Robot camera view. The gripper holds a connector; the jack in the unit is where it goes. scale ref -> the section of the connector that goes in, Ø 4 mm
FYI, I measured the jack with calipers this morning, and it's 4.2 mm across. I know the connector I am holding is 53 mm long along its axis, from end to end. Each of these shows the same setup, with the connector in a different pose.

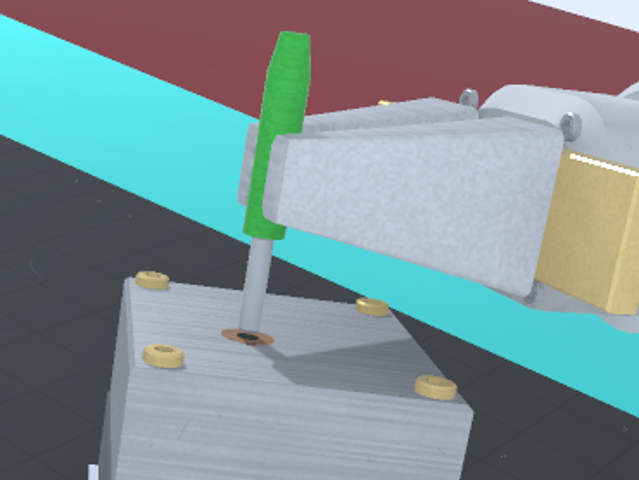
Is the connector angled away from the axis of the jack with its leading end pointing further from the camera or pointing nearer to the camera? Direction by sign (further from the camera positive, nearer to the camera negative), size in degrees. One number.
0
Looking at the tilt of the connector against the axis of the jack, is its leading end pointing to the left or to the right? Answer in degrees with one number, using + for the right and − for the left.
0

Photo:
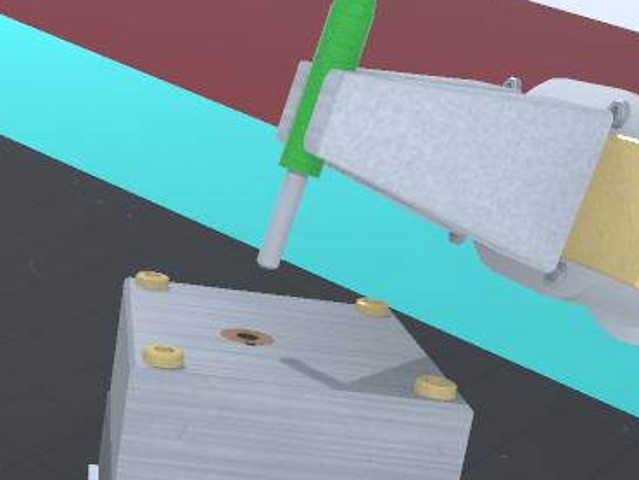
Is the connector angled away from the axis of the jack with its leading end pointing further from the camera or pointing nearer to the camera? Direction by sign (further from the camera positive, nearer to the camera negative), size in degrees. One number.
-4
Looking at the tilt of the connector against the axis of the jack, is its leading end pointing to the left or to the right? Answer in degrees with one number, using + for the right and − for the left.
-10

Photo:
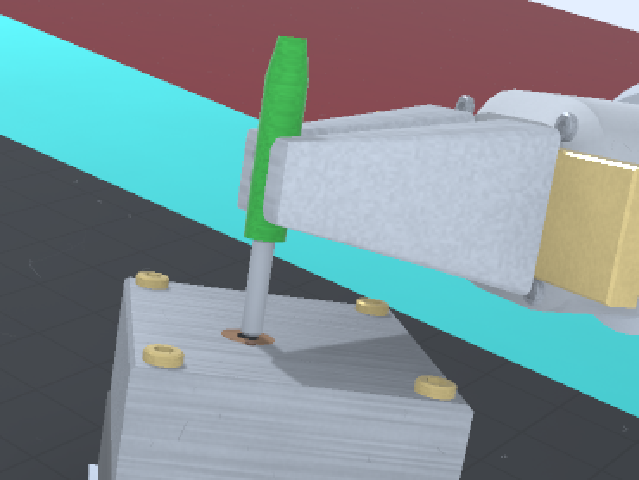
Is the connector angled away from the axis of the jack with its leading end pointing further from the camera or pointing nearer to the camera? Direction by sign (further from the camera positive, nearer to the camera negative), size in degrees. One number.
-2
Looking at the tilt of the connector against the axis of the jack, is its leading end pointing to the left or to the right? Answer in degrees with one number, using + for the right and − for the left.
1

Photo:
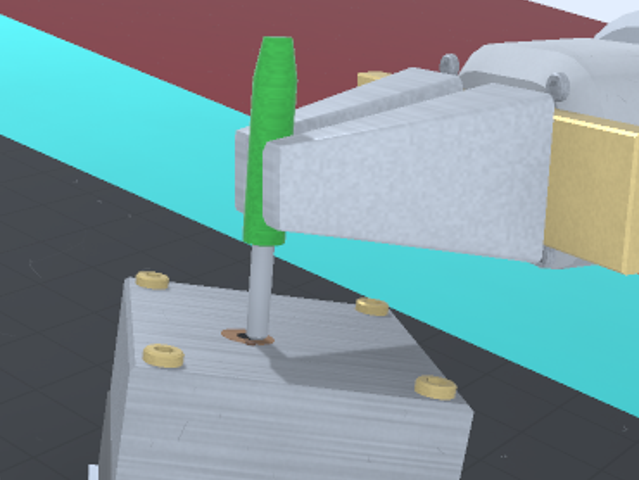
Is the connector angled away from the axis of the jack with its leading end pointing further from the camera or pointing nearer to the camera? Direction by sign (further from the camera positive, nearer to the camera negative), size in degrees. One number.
2
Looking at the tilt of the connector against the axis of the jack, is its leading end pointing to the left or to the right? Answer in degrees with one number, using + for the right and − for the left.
5

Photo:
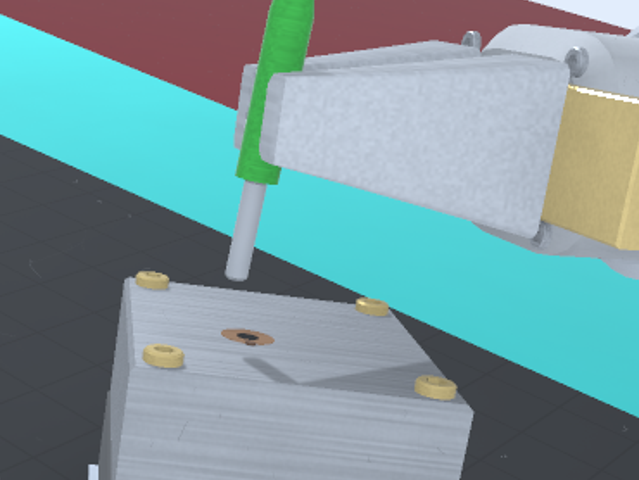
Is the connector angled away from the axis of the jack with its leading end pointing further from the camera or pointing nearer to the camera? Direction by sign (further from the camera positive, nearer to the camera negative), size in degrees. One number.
-1
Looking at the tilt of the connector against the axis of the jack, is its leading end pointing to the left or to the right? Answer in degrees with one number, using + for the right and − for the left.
-3

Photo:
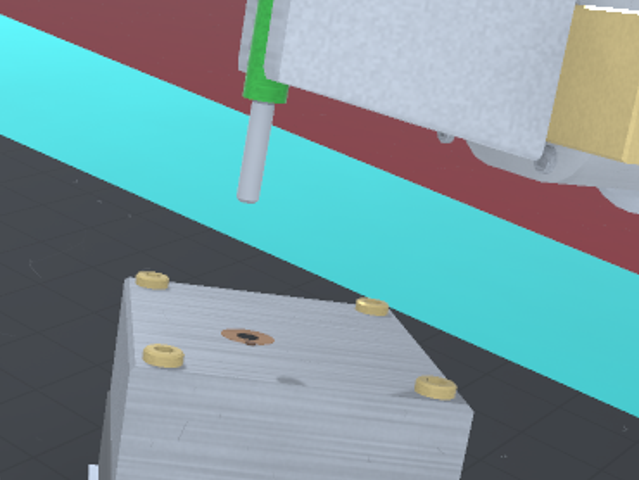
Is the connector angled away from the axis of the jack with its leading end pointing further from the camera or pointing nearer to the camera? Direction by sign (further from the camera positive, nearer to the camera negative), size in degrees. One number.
1
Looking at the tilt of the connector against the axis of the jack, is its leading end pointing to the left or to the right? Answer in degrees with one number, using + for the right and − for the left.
-1

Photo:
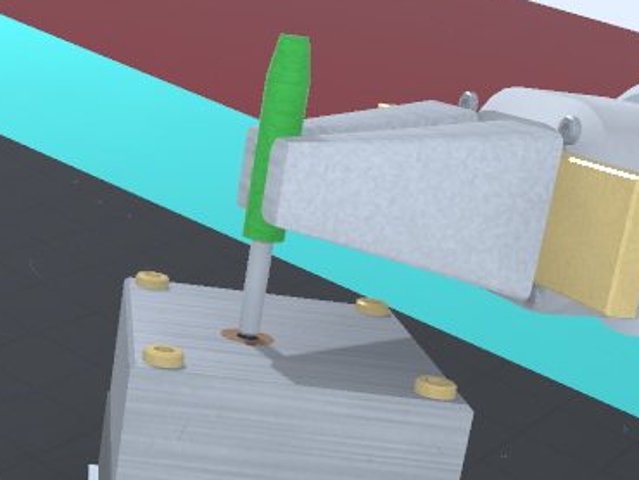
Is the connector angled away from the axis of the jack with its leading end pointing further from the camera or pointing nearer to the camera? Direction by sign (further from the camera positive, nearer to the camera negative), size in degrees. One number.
0
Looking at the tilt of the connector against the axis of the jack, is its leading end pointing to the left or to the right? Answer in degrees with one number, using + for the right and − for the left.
0

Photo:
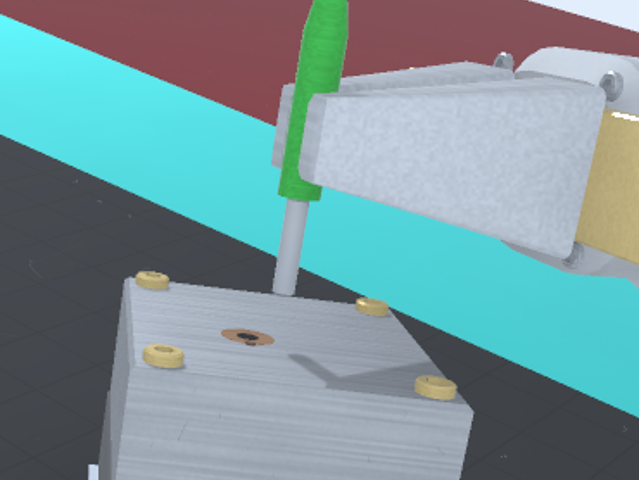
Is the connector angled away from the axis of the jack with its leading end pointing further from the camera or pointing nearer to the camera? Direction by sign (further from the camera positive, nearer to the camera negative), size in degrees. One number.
0
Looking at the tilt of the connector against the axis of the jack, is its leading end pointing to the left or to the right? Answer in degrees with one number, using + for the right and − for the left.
0
